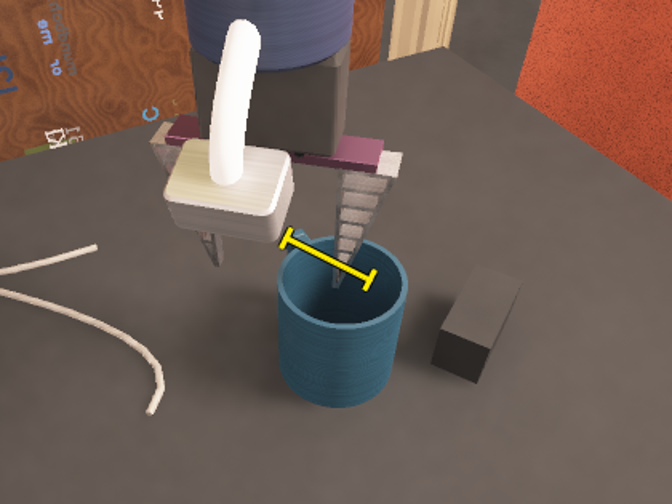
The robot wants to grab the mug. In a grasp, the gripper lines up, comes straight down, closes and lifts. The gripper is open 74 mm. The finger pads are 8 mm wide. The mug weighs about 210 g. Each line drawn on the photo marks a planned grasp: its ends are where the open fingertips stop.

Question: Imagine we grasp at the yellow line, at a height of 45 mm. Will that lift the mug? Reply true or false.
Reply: false
